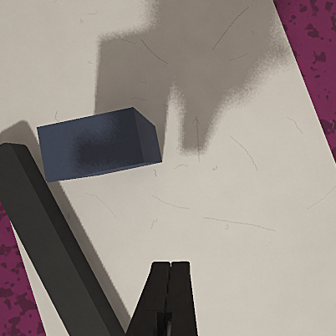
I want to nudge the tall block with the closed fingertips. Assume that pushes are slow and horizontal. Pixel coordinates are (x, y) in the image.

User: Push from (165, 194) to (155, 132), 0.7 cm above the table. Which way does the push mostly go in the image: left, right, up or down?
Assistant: up

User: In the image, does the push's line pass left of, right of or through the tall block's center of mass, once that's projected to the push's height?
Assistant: Right of it

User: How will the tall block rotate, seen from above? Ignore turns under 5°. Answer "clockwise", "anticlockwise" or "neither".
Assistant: anticlockwise
